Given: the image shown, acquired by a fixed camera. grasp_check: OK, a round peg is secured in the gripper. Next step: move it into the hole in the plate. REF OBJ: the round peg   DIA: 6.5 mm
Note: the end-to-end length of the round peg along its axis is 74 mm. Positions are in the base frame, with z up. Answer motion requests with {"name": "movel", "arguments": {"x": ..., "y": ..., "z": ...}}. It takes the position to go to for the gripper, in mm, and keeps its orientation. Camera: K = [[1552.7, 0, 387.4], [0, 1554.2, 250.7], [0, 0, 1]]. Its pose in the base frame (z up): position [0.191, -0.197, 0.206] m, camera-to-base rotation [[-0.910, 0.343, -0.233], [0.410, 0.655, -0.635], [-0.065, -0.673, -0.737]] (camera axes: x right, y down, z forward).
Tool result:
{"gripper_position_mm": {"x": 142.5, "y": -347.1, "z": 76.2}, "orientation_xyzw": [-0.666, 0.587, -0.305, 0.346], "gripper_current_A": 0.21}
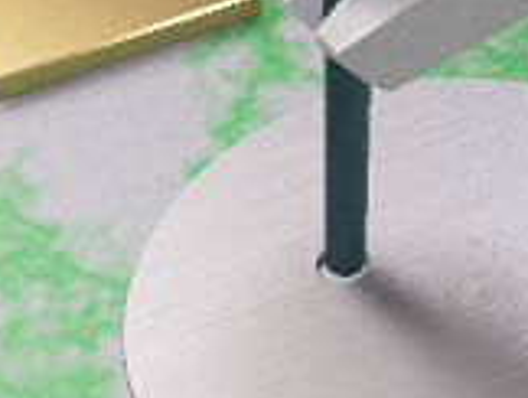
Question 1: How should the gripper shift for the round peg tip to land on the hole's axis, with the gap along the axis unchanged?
{"name": "movel", "arguments": {"x": 142.9, "y": -347.2, "z": 76.2}}
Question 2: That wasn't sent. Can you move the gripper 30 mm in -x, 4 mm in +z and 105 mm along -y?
{"name": "movel", "arguments": {"x": 112.5, "y": -452.1, "z": 80.2}}
